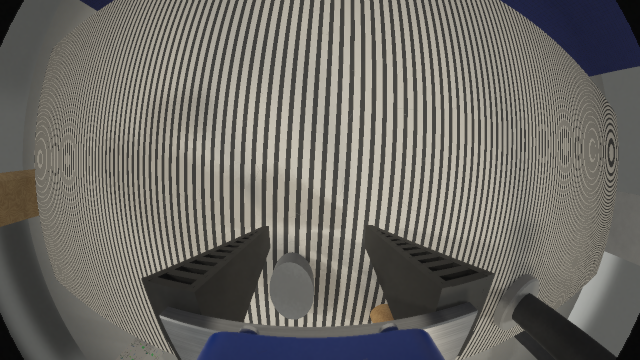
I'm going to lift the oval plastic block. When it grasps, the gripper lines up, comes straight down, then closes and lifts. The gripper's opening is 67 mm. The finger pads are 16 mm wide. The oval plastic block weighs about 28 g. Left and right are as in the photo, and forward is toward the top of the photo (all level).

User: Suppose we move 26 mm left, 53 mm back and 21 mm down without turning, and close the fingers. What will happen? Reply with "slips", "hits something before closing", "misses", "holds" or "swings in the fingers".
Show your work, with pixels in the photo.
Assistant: Open fingertips: [251, 281] and [326, 283]
Their height above the table: 4 mm
Way in: clear.
The fingers overlap it by 14 mm from their tips.
Width at the pads: 35 mm
Once gripped, the pads press on it head-on.
Weight: about 28 g
Center of mass: [292, 287], 1 mm horizontally from the middle of where it's gripped
The pads can hold that.
Answer: holds
